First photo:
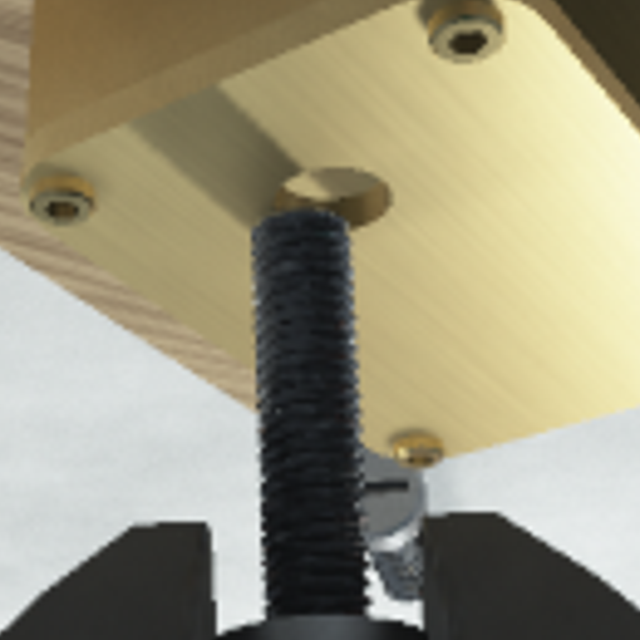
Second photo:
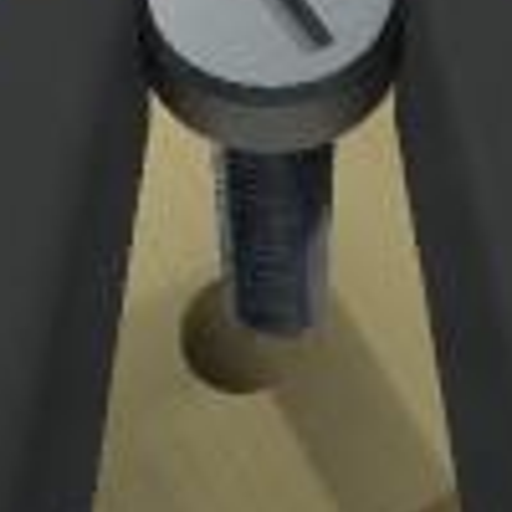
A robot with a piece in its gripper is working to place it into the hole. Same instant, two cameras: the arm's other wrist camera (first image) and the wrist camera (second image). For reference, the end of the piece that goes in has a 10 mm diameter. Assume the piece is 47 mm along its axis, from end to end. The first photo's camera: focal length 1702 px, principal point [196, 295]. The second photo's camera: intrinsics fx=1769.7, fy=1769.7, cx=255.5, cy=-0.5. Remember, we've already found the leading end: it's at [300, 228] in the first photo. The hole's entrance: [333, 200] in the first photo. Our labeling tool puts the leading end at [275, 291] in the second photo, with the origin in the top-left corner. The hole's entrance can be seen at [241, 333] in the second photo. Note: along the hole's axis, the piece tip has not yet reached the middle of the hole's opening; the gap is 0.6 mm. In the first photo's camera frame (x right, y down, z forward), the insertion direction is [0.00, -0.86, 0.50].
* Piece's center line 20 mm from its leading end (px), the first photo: [309, 421]
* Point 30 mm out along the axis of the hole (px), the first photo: [348, 490]
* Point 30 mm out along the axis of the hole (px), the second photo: [233, 198]
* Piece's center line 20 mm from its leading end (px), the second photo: [273, 181]
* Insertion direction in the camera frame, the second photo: [0.01, 0.50, 0.86]
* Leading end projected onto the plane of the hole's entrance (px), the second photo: [275, 293]
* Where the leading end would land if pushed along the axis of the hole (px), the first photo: [300, 223]

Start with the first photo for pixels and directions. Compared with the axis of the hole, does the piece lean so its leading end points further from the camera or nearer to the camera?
Nearer

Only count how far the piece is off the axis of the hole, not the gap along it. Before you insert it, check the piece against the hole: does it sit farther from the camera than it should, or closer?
Farther

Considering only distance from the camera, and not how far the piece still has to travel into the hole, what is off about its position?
It is too far from the camera

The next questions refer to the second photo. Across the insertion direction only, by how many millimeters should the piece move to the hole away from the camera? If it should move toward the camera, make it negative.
-4 mm

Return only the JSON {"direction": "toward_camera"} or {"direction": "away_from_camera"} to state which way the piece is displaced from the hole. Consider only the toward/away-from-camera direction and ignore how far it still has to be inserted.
{"direction": "away_from_camera"}
